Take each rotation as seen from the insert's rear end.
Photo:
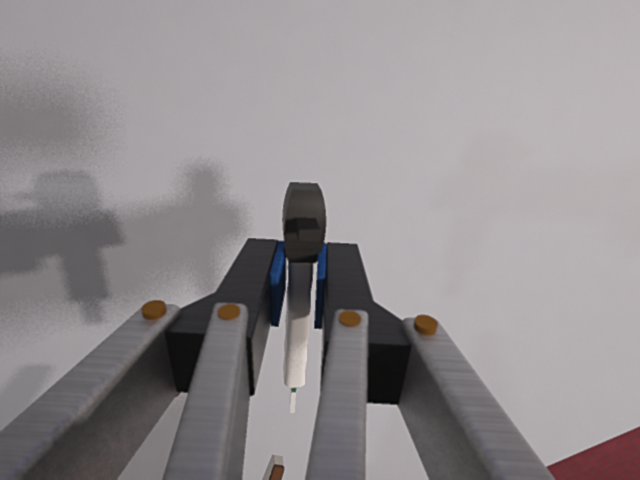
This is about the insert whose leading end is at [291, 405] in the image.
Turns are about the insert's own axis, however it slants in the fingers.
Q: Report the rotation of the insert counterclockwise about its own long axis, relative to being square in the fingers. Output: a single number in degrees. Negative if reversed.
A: 9.3
